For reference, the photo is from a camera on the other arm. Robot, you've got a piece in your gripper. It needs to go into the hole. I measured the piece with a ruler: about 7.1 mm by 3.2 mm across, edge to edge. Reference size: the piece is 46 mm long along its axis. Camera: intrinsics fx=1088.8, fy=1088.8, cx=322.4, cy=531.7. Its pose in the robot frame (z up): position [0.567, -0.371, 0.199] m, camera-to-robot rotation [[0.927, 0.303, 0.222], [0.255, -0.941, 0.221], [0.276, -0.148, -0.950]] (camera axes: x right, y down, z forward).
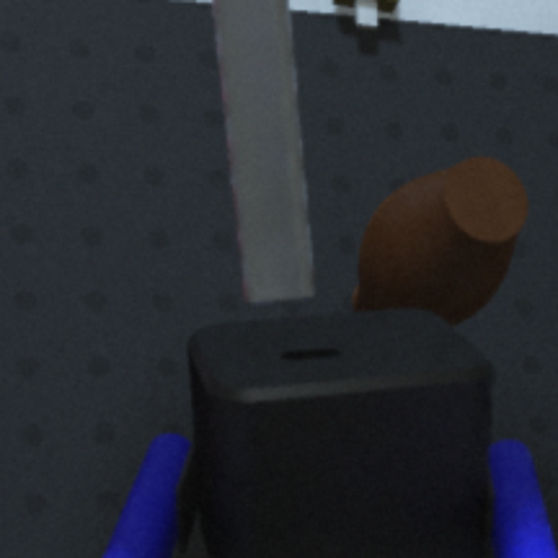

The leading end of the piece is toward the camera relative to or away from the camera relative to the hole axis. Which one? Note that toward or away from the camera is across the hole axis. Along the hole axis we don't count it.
Toward
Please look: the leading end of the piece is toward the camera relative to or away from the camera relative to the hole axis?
Toward
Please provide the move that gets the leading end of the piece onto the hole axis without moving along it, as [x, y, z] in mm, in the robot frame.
[3.5, 14.3, -16.1]
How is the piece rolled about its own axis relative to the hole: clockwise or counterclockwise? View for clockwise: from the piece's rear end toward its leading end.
Clockwise
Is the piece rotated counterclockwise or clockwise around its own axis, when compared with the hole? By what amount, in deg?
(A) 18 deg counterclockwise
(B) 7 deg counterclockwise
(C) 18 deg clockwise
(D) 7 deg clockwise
C
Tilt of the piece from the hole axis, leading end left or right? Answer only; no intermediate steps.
Right
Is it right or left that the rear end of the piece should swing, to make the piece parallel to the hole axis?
Right
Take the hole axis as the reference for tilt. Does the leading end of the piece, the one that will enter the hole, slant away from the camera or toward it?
toward
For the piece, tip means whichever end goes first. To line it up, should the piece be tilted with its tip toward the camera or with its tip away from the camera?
Tilt it 11° with its tip away from the camera.
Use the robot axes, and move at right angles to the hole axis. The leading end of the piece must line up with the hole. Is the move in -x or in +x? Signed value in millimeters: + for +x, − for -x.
3.5
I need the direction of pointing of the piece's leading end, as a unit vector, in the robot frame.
[0.44, -0.81, -0.39]
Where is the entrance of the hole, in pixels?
(310, 354)
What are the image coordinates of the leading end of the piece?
(280, 302)
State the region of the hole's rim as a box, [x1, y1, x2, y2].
[279, 348, 340, 360]
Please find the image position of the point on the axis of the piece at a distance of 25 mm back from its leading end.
(253, 29)
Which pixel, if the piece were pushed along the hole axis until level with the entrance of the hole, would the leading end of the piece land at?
(284, 420)
